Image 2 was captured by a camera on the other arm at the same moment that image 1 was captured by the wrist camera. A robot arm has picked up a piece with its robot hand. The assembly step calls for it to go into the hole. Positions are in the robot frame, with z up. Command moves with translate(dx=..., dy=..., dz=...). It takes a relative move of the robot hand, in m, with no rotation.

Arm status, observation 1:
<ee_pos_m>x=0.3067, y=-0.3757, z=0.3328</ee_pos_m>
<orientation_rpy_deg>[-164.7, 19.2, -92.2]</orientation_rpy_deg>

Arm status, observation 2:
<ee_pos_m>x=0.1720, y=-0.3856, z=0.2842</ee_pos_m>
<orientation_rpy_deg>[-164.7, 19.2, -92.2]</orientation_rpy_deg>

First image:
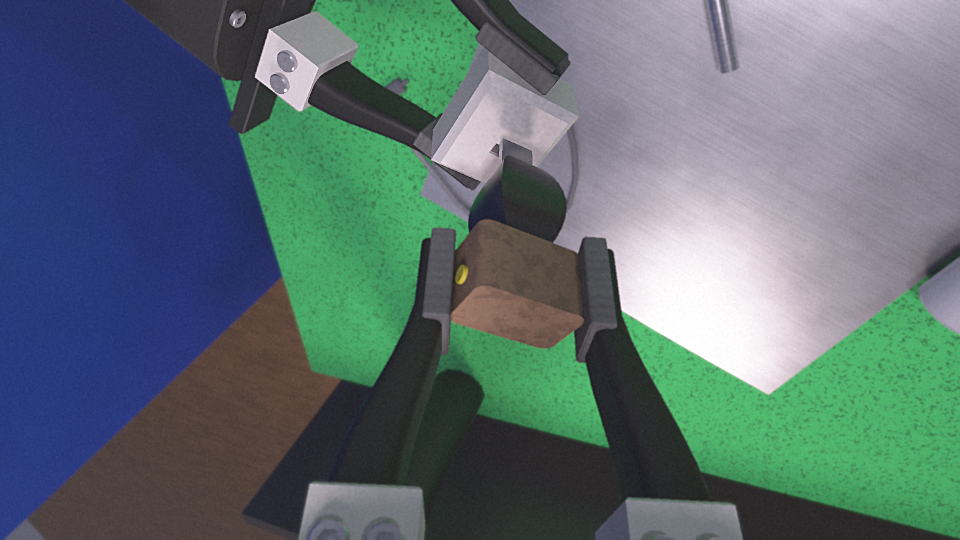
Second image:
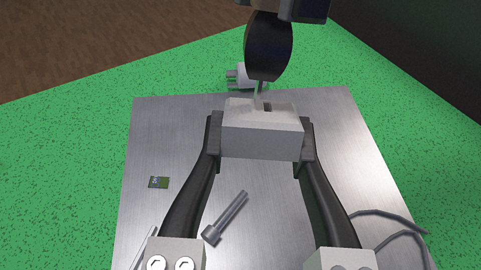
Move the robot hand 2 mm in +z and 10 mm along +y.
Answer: translate(dx=0.0000, dy=0.0100, dz=0.0020)

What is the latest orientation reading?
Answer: [-164.7, 19.2, -92.2]

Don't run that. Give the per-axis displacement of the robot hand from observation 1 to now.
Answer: x=-0.1347, y=-0.0099, z=-0.0486

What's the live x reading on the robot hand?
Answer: 0.1720 m
